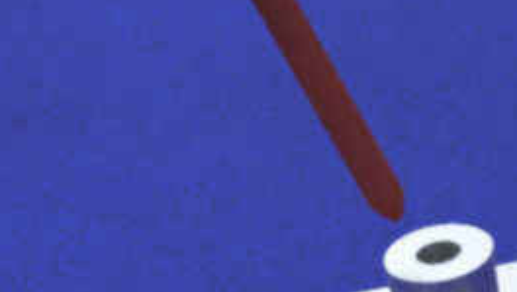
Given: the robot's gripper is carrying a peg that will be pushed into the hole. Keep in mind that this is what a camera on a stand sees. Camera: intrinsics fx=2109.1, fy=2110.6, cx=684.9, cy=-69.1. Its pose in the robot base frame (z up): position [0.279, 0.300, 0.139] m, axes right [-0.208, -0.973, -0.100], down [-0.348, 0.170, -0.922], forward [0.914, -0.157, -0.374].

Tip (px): (397, 217)
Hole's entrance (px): (438, 252)
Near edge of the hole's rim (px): (440, 264)
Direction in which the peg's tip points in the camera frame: [0.39, 0.83, 0.40]
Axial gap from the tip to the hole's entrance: 5 mm
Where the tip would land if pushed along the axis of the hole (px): (403, 253)
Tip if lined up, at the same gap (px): (432, 217)
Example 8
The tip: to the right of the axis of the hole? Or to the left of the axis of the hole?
Left
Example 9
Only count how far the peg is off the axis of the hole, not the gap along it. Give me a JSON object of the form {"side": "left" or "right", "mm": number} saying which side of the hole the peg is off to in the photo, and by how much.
{"side": "left", "mm": 4}
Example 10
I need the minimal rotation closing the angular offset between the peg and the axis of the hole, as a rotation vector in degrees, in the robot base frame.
[17, 0, 0]
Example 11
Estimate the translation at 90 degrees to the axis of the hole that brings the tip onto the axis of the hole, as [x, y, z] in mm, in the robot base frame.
[-1.4, -3.8, 0.0]
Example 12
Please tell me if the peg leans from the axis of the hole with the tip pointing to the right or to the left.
Right
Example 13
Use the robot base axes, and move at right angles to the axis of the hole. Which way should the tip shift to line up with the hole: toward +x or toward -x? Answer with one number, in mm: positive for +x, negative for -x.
-1
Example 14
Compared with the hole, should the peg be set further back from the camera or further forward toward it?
Further forward
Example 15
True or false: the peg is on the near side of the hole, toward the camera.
False
